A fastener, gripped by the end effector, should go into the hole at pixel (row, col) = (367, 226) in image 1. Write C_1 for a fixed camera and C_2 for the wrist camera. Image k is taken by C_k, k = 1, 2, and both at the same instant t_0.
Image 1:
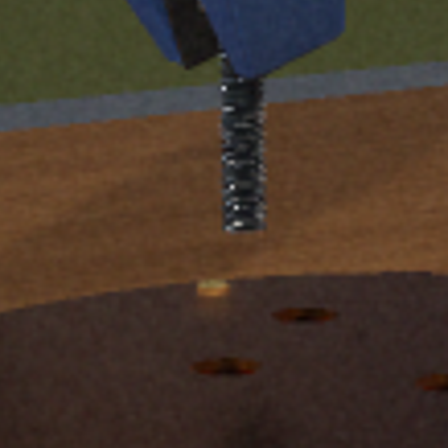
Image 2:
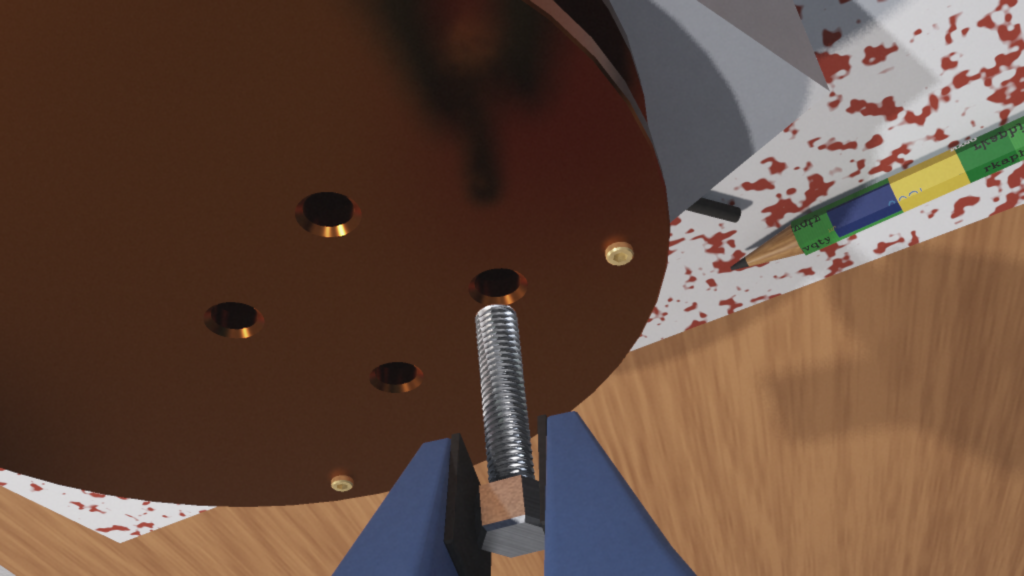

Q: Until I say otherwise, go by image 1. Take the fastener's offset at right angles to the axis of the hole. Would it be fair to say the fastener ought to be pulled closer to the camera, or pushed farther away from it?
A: pulled
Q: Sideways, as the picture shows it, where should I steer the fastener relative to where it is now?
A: Further left
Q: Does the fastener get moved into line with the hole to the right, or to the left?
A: left
